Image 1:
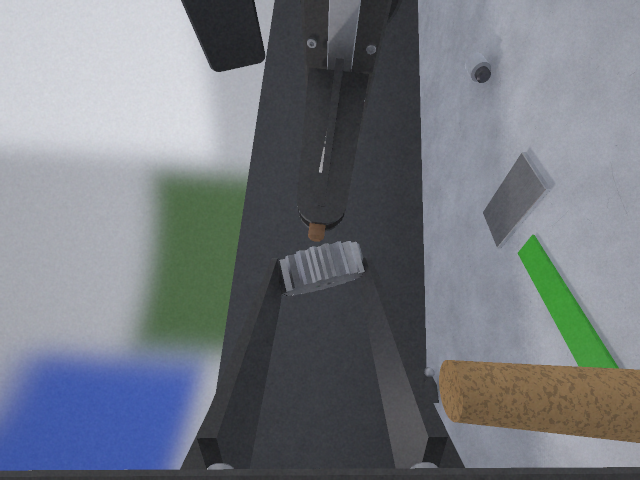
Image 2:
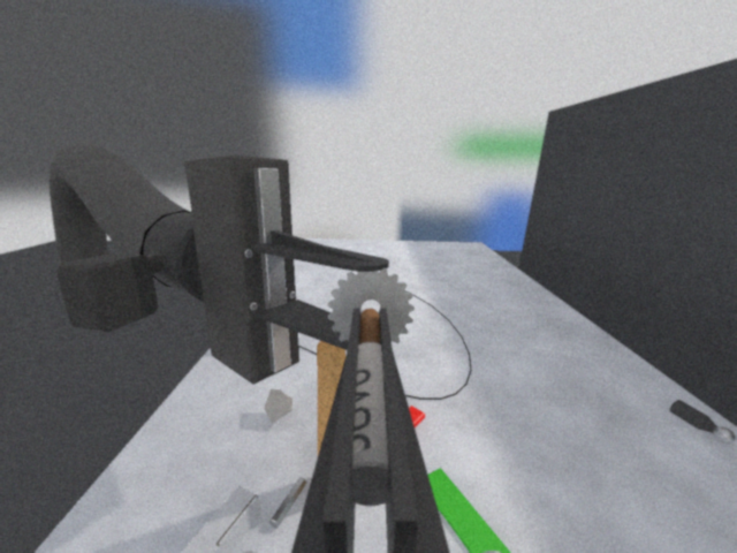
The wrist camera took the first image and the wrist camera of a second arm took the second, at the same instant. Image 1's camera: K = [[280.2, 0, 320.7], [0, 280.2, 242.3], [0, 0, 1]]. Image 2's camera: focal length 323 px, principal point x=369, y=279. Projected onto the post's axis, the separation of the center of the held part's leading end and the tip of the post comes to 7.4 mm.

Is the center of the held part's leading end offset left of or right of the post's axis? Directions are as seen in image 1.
right
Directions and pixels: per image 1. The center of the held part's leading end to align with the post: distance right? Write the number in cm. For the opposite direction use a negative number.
-0.20
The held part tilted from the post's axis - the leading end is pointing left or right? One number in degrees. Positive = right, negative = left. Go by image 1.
-21.4
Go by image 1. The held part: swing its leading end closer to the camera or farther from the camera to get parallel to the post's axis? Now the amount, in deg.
closer, 1.4°
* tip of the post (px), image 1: x=315, y=240
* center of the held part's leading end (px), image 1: x=317, y=256
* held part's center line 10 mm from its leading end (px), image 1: x=322, y=276
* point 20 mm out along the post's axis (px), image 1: x=309, y=282
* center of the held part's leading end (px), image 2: x=371, y=309
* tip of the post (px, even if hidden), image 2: x=369, y=313
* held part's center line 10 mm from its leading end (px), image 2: x=370, y=307
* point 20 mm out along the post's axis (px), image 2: x=369, y=294
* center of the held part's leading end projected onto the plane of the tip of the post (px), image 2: x=371, y=317
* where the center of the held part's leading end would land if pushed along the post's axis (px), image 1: x=319, y=241
